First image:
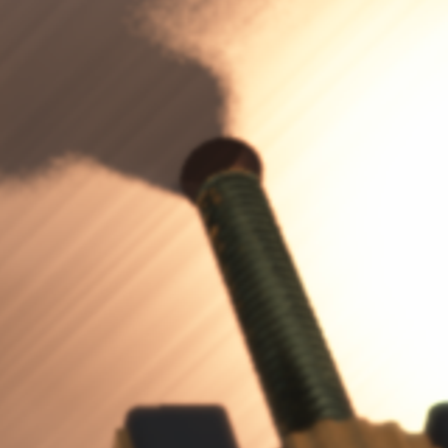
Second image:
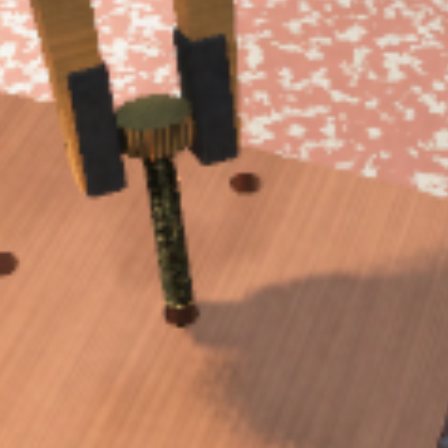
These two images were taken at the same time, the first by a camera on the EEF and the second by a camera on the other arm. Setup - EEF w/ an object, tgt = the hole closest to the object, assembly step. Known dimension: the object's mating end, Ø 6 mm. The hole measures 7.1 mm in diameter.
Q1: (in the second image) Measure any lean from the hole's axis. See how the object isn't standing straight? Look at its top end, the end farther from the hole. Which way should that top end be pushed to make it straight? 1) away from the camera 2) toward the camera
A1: 2
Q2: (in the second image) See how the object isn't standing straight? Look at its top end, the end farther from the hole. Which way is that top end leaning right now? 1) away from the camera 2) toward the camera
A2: 1
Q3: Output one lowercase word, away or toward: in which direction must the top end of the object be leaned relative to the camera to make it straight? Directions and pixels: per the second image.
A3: toward
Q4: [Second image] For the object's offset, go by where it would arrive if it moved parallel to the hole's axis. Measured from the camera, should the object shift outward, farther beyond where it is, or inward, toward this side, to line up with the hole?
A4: Inward
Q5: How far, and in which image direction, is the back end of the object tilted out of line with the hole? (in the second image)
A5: 5° to the left
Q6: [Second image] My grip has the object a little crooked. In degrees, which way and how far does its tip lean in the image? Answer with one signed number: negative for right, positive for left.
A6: -5°
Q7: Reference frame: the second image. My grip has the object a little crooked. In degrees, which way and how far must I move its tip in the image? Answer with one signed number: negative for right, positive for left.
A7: 5°
